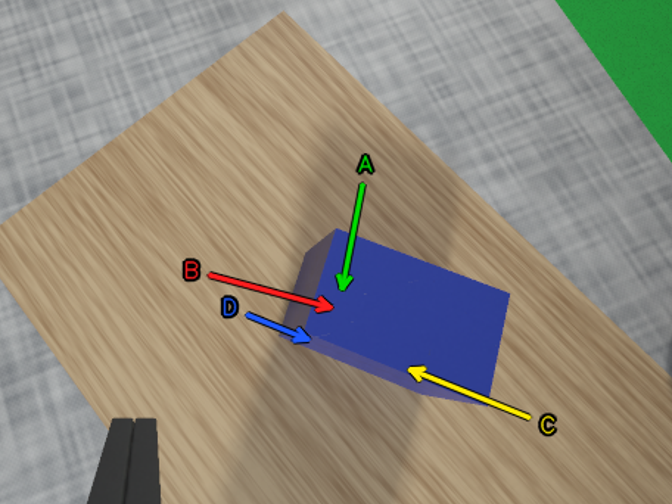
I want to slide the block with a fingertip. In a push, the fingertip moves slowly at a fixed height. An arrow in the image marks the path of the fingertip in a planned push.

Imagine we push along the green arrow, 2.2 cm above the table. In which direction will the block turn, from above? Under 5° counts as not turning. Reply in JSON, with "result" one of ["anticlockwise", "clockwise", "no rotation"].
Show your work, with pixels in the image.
The push goes from (362, 184) to (342, 288).
In the image, it goes mostly down.
The center of mass is at (381, 317). Projected to the push's height, it's at (376, 317).
The push's line passes left of the center of mass.
Pushing down, left of the center of mass, turns it counterclockwise.
Answer: {"result": "anticlockwise"}
